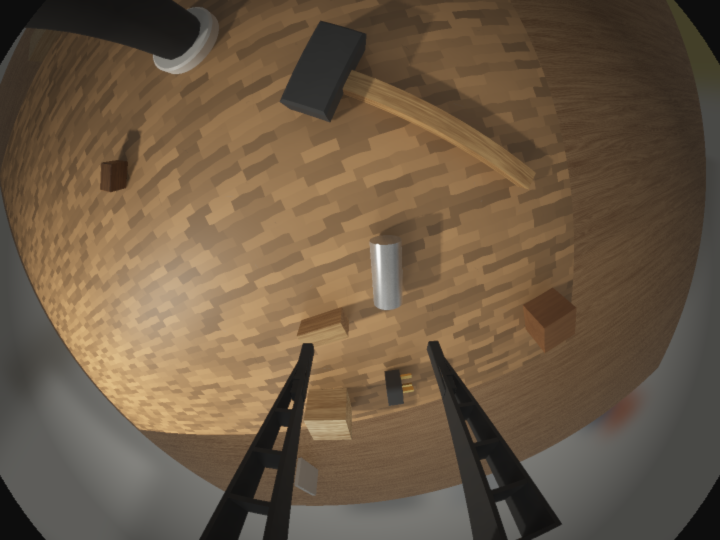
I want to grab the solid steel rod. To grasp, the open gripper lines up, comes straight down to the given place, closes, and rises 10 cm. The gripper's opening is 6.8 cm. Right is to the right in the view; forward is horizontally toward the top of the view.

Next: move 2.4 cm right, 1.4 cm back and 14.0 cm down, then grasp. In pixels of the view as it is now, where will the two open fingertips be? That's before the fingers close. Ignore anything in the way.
(355, 271) and (417, 271)

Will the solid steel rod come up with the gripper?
Yes
